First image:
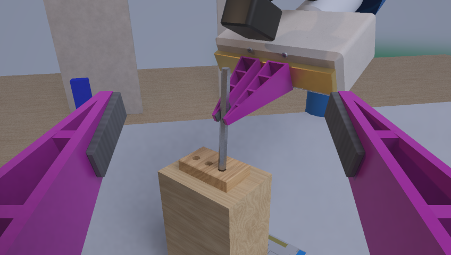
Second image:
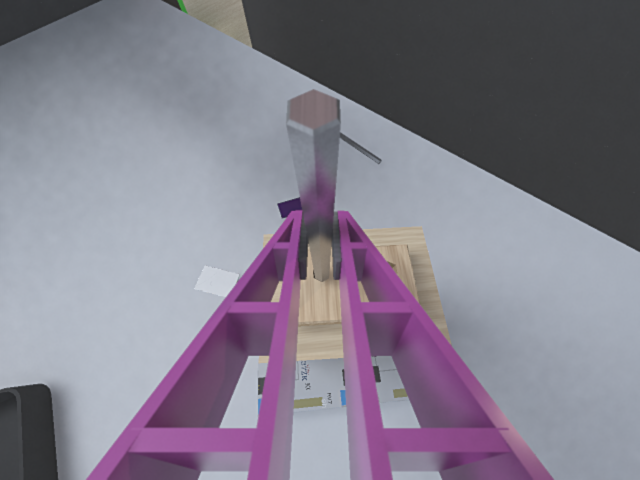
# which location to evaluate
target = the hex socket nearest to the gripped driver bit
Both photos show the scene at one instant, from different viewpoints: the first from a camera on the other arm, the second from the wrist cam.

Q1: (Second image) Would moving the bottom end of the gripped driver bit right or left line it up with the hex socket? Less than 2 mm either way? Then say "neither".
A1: neither

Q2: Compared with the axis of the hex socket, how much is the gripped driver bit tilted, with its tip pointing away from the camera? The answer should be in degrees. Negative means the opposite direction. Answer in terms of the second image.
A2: 3.4

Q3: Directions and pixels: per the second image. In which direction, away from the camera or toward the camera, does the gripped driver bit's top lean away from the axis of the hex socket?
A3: toward

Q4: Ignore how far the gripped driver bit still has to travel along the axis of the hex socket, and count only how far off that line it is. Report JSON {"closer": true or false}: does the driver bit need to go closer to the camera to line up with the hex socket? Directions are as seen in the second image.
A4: {"closer": false}
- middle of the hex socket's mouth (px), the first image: (222, 169)
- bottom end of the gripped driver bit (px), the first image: (222, 168)
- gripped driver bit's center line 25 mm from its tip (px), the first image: (223, 140)
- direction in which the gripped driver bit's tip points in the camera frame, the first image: [-0.04, 0.92, 0.39]
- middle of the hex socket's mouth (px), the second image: (320, 273)
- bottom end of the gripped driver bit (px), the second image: (322, 274)
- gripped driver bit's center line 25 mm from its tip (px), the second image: (321, 257)
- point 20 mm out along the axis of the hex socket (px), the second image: (320, 256)
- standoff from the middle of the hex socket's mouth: 0.3 mm
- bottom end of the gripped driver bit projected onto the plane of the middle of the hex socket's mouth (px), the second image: (322, 274)
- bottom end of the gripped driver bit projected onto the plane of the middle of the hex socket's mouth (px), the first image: (222, 168)

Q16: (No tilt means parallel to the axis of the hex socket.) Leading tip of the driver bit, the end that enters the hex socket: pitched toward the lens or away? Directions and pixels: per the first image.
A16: Toward the lens

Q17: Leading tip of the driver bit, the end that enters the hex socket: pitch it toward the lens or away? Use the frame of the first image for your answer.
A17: Away
